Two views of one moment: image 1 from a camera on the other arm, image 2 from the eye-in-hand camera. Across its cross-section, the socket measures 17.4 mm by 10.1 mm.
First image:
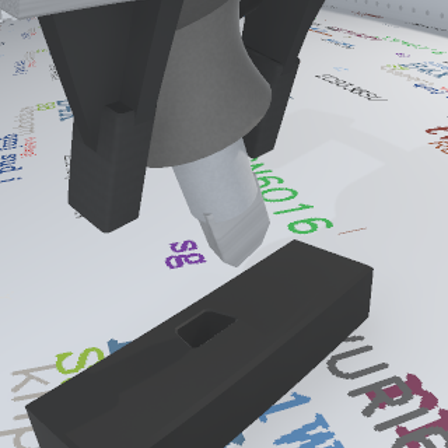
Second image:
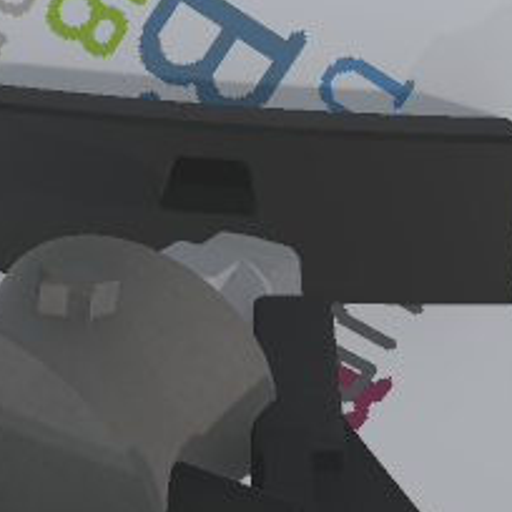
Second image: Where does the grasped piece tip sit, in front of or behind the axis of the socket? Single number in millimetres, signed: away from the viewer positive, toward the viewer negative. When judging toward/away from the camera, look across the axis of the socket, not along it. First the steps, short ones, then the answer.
The second image: tip at (267,258), socket at (207,186)
The first image: tip at (242,250), socket at (204,325)
Let g be the gap along the axis, d the offset away from the second image's camera, and s the offset to the right in the second image
s ≈ 11.2 mm
In the second image it looks 8.8 mm out along the axis: 0.25 g + 0.96 d - 0.13 s = 8.8
In the first image it looks 19.2 mm out along the axis: 0.8 g - 0.46 d + 0.39 s = 19.2
Solving: g = 21.5 mm, d = 5.1 mm
Final answer: 5.1
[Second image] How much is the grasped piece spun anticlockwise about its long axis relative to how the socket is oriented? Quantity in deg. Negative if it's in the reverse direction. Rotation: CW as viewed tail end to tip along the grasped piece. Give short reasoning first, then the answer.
Across its tip, its midline runs from (237,250) to (298,267)
Matched to the socket, that would run from (237,253) to (298,264)
So it's rolled about 6° clockwise
Final answer: -6
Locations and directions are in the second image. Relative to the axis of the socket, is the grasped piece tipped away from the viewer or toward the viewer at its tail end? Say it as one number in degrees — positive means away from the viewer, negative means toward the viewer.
3
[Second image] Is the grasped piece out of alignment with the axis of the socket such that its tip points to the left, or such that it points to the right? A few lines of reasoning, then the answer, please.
Tip at (267,258)
50 mm back along its center line: (100,390)
If it were straight, that would be at (268,406)
The difference has a component of 170.3 px to the left
At about 9.52 px/mm, that's 170.3 / 9.52 = 17.9 mm
Its tail end leans asin(17.9 / 50) = 21° that way, so its tip points to the right
Final answer: right
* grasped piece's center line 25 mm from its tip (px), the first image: (217,181)
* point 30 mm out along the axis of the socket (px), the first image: (196,231)
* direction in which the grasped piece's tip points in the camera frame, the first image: [0.23, 0.72, 0.65]
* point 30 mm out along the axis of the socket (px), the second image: (194,236)
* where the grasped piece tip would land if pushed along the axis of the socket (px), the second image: (267,221)
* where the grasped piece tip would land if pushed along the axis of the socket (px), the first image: (244,315)
